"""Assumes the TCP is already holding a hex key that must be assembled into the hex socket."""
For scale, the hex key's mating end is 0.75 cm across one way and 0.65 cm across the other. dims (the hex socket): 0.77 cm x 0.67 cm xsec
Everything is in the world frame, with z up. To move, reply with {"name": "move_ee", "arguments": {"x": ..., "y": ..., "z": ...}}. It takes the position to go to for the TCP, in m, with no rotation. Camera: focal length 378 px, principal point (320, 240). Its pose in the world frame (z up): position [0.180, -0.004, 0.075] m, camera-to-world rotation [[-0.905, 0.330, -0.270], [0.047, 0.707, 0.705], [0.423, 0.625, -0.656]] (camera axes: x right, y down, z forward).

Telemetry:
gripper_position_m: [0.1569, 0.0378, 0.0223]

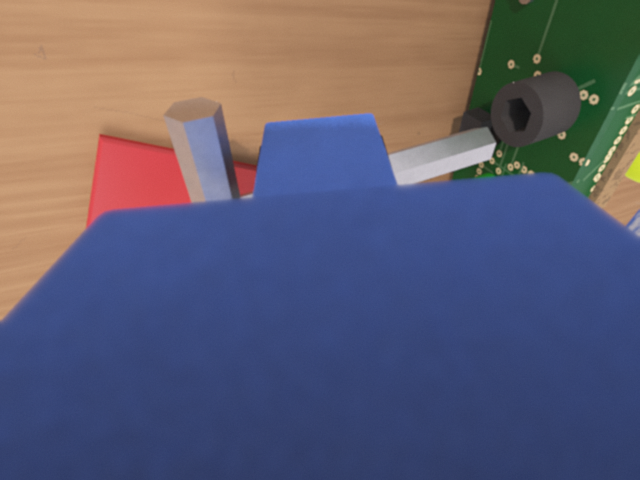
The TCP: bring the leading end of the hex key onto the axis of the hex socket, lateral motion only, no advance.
{"name": "move_ee", "arguments": {"x": 0.1569, "y": 0.0339, "z": 0.0217}}
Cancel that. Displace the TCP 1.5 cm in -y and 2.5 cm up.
{"name": "move_ee", "arguments": {"x": 0.1569, "y": 0.0228, "z": 0.0473}}
